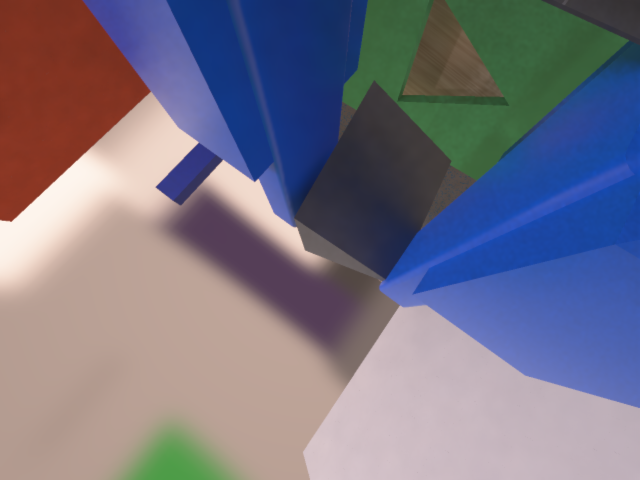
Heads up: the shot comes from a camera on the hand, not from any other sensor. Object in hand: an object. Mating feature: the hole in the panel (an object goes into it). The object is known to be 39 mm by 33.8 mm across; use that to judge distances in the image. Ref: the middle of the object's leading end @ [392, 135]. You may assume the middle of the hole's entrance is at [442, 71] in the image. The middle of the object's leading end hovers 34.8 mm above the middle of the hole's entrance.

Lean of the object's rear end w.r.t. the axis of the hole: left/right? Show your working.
Leading end at [392, 135]
30 mm back along its center line: [356, 204]
If it were straight, that would be at [344, 197]
The difference has a component of 13.6 px right
At about 2.93 px/mm, that's 13.6 / 2.93 = 4.6 mm
Its rear end leans asin(4.6 / 30) = 9° that way, so its leading end points left
Answer: Right
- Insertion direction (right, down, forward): [0.60, -0.78, 0.19]
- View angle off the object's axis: 52 deg
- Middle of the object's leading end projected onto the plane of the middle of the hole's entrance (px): [442, 72]
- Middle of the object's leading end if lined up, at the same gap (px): [393, 134]
